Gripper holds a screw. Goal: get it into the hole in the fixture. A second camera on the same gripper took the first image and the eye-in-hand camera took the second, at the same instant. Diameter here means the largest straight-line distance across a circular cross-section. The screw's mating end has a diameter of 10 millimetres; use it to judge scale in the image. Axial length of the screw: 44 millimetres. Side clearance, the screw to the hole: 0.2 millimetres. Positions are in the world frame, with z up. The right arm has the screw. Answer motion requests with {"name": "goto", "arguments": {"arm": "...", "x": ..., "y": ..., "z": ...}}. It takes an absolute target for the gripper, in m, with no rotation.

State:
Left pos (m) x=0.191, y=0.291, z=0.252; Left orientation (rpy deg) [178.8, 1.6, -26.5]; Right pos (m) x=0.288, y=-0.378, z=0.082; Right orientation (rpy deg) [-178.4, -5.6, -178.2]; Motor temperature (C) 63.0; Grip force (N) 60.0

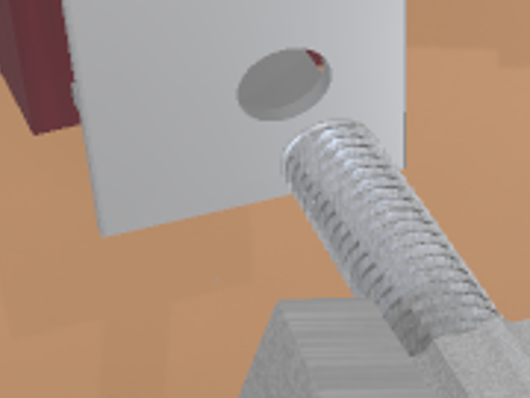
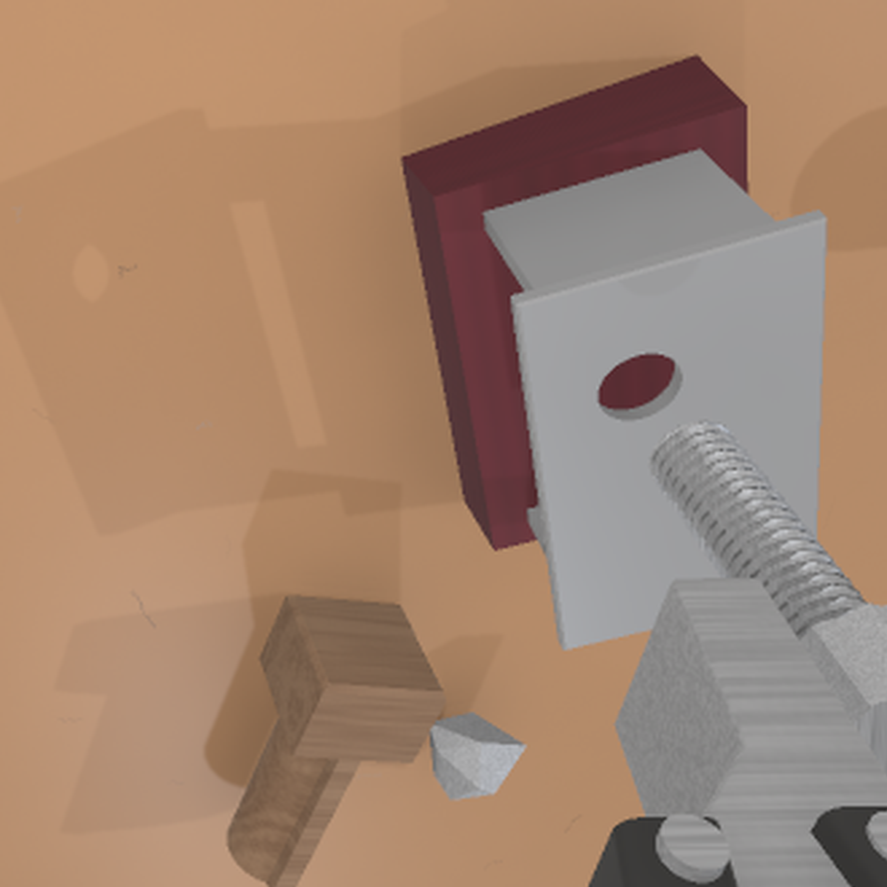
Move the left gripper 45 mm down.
{"name": "goto", "arguments": {"arm": "left", "x": 0.191, "y": 0.291, "z": 0.207}}
